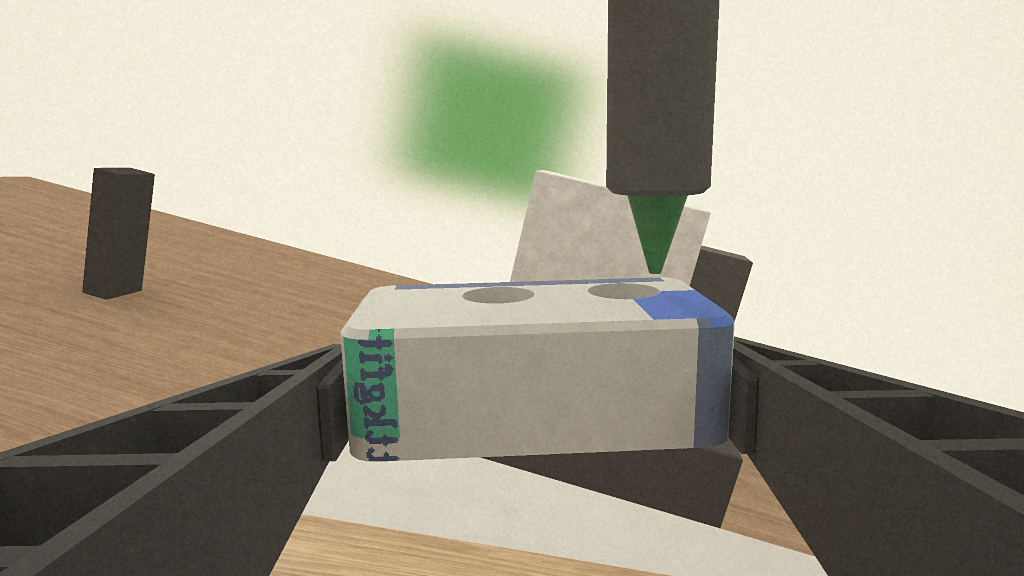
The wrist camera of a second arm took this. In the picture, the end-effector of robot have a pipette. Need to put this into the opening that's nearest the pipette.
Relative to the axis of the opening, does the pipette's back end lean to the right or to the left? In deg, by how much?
0°
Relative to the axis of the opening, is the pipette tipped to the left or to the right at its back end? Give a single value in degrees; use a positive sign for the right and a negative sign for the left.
0
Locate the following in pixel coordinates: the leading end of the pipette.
(655, 272)
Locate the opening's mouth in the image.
(623, 290)
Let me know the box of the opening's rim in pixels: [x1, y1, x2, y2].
[587, 283, 660, 299]
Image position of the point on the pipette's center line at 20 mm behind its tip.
(658, 163)
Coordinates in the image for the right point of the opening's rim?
(660, 291)
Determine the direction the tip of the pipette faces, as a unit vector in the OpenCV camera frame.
[0.02, 0.97, 0.24]
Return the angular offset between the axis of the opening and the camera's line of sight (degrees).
77
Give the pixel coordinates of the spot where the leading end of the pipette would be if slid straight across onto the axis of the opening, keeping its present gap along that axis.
(624, 272)
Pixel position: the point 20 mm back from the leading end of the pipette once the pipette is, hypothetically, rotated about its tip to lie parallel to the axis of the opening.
(658, 163)
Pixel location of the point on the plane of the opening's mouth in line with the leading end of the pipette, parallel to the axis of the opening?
(654, 291)
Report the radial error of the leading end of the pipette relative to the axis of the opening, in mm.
6
